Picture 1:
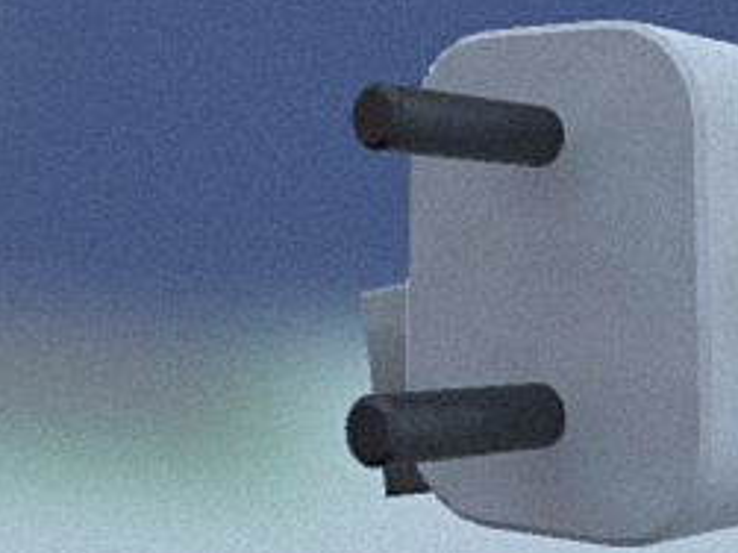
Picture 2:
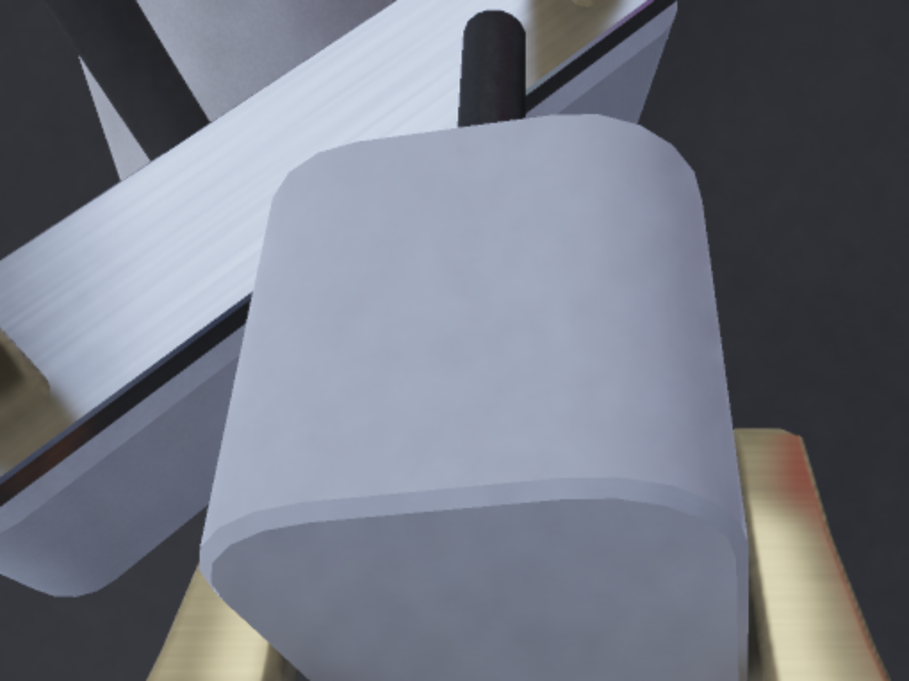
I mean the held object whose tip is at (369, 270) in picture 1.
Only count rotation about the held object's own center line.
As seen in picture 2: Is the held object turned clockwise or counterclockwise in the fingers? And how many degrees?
Counterclockwise, 11 degrees
